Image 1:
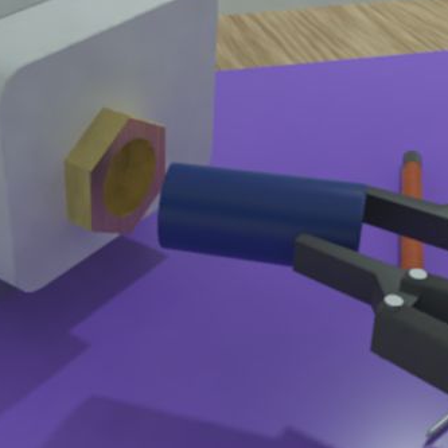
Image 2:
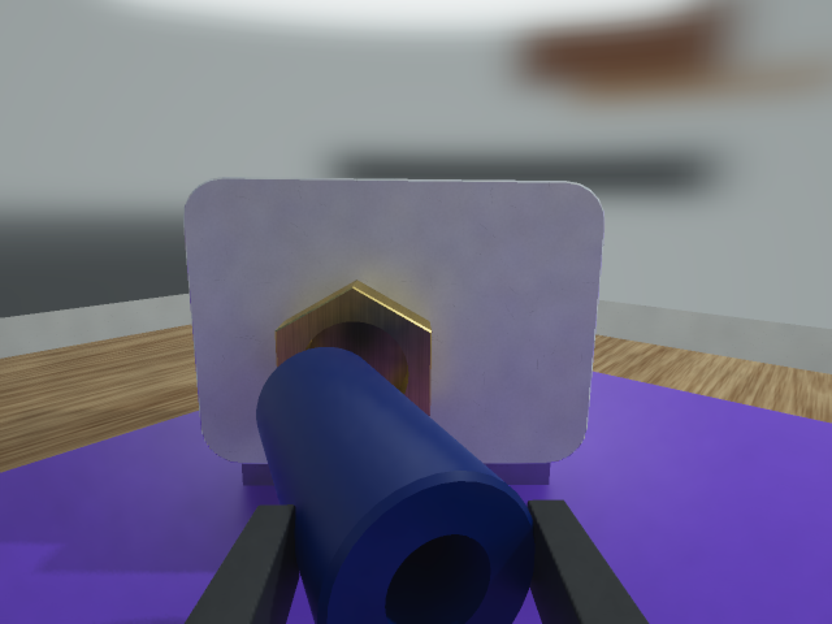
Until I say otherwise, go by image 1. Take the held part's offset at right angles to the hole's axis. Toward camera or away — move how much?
3.7 mm away from the camera.
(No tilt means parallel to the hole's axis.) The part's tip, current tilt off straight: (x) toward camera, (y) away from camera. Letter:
x
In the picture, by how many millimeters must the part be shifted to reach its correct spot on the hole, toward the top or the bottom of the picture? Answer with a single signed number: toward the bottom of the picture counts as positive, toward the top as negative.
-4.0 mm
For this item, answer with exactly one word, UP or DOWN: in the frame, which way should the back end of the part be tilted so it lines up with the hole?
DOWN
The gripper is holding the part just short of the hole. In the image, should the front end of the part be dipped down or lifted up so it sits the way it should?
up
